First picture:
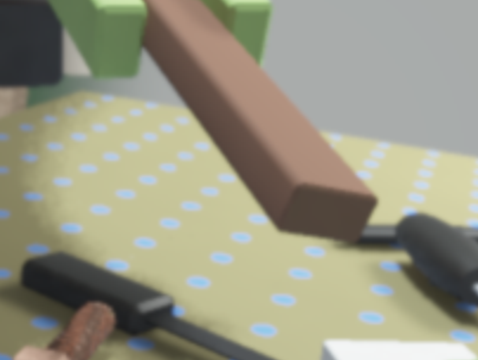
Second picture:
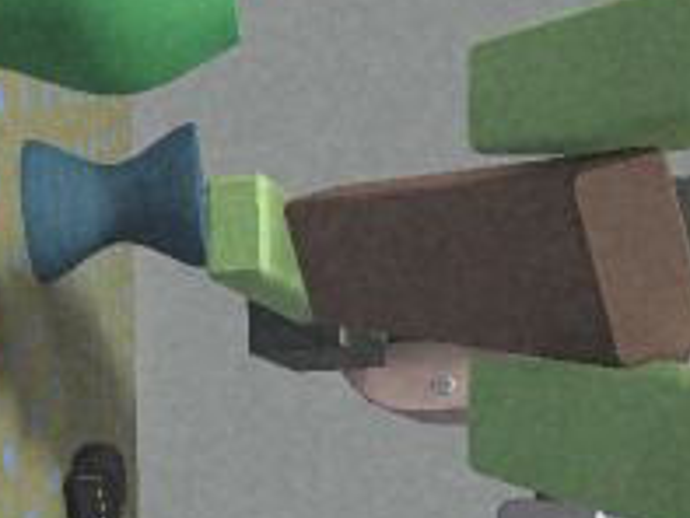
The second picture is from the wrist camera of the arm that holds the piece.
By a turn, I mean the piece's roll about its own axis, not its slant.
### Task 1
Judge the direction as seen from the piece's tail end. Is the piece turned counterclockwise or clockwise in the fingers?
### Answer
Counterclockwise

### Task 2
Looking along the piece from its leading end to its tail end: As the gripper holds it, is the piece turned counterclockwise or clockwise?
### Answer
Clockwise

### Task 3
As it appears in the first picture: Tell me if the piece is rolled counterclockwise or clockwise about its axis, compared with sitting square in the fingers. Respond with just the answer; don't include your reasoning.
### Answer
Clockwise

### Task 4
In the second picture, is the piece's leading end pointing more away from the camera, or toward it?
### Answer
Away
